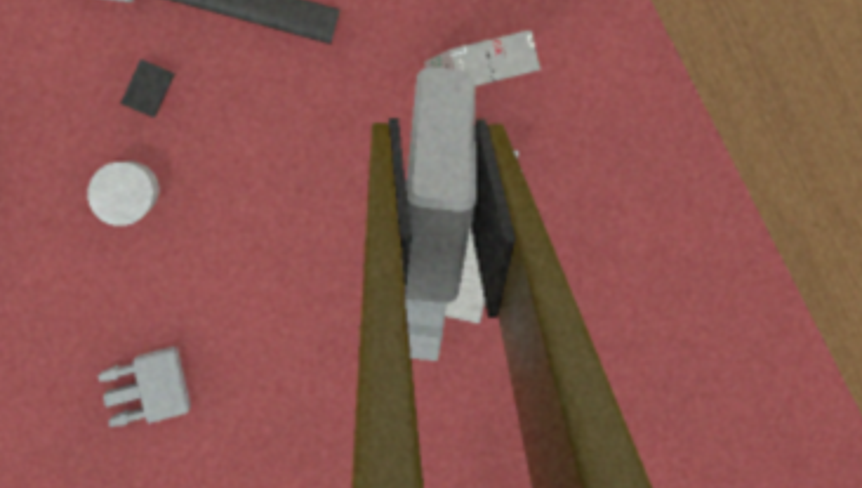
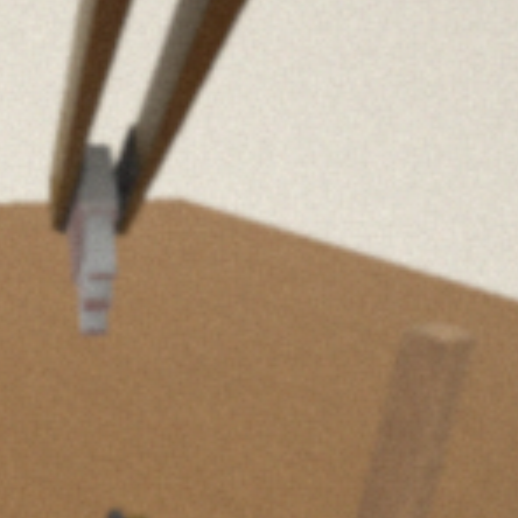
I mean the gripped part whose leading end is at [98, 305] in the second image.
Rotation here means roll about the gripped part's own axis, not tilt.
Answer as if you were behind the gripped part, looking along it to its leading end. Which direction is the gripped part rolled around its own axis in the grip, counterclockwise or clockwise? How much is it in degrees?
8° clockwise
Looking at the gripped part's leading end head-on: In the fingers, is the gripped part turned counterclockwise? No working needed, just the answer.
yes
